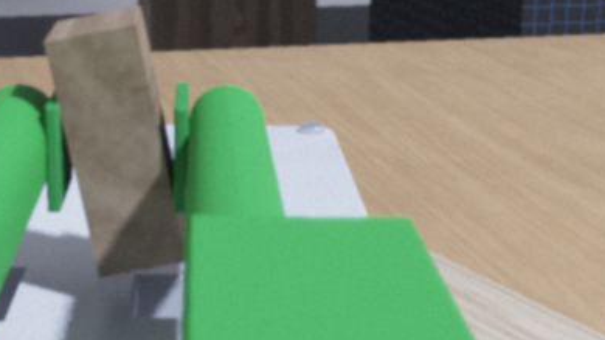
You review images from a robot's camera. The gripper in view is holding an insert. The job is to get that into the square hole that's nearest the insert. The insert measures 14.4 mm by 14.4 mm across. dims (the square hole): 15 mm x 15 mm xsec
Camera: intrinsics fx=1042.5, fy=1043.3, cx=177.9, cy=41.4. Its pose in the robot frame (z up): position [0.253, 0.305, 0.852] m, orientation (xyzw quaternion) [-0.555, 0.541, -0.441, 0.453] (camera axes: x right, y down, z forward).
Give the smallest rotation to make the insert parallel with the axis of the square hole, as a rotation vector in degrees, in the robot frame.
[12, 1, 0]

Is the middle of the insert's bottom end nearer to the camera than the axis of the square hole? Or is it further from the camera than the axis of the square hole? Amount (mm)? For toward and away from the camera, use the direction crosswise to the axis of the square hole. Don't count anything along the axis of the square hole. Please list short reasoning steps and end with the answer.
Tip at (145, 252), square hole at (179, 295)
Gap along the axis ≈ 6.4 mm
Pushed straight in, it lands at (145, 287)
Its miss has a component of 7.3 px further from the camera
Scale that way ≈ 2.61 px/mm
Offset = 7.3 / 2.61 = 2.8 mm
=> 2.8 mm further

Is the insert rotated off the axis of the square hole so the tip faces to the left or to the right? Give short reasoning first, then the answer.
Tip at (145, 252)
30 mm back along its center line: (107, 81)
If it were straight, that would be at (144, 77)
The difference has a component of 37.2 px to the left
At about 6.21 px/mm, that's 37.2 / 6.21 = 6.0 mm
Its upper end leans asin(6.0 / 30) = 12° that way, so its tip points to the right
=> Right

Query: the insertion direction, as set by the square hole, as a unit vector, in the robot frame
[0.00, 0.00, -1.00]

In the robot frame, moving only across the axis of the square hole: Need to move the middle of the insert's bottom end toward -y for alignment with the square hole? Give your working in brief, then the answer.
Move to the right ≈ 5.7 mm, along [0.04, -1.00, 0.00]
Move further from the camera ≈ -2.8 mm, along [1.00, 0.04, 0.00]
y: 5.7 × -1.0 + -2.8 × 0.04 = -5.8 mm
=> Yes

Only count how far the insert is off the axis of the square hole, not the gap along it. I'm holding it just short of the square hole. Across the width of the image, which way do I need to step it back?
To the right.

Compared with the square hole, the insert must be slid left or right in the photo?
Right

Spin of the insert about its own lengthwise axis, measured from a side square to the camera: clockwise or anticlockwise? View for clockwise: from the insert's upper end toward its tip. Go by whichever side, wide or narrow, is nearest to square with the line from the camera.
Clockwise

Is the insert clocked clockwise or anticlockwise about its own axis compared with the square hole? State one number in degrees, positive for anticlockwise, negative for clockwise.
0

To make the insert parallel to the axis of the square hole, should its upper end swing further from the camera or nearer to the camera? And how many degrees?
1° further

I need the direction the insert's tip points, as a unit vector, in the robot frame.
[0.02, -0.20, -0.98]
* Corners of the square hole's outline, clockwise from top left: (137, 275), (224, 276), (226, 316), (131, 315)
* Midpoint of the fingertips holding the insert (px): (124, 131)
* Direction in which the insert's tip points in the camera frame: [0.20, 0.96, 0.21]
